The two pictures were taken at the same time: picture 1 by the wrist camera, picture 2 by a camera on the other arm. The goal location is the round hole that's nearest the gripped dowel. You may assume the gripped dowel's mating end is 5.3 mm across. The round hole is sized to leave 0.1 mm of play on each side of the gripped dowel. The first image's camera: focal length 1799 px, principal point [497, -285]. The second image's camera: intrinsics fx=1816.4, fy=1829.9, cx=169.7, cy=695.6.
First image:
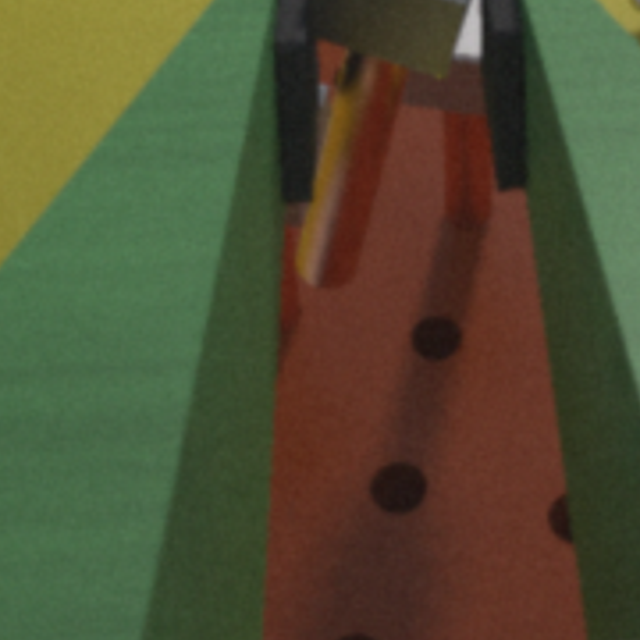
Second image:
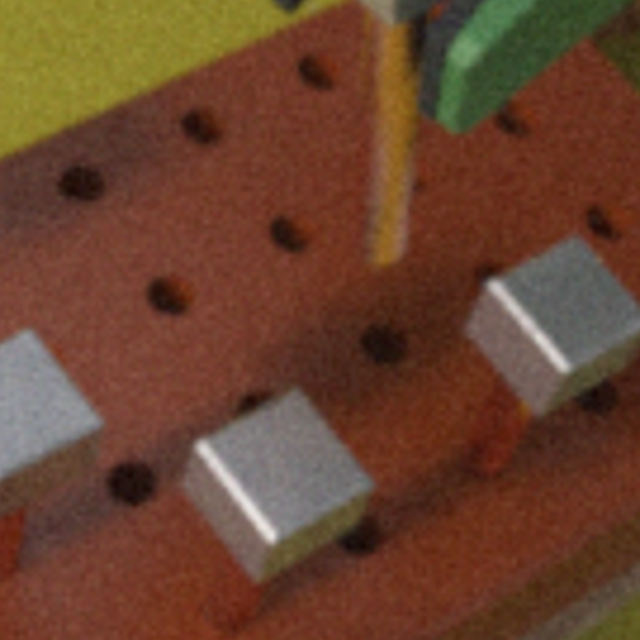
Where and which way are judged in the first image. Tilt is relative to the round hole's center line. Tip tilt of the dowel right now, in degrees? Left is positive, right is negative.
+12.4°
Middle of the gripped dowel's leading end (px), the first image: [326, 264]
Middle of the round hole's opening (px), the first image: [398, 487]
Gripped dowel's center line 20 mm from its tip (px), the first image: [367, 101]
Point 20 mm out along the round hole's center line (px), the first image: [392, 359]
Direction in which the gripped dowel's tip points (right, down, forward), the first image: [-0.21, 0.82, 0.53]
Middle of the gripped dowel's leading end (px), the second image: [377, 244]
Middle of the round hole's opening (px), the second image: [261, 411]
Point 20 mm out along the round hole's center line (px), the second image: [300, 303]
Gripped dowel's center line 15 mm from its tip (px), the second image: [389, 115]
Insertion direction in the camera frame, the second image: [-0.15, 0.40, 0.90]
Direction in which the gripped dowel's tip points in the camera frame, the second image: [0.03, 0.52, 0.85]
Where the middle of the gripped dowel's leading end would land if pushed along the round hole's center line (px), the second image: [300, 439]
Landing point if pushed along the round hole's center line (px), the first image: [345, 494]
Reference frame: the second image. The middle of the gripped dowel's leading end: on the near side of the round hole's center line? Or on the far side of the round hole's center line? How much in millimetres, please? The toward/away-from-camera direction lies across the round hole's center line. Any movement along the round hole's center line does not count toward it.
1.6 mm to the near side
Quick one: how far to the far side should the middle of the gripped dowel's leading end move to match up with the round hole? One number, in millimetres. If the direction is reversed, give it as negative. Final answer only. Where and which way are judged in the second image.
1.6
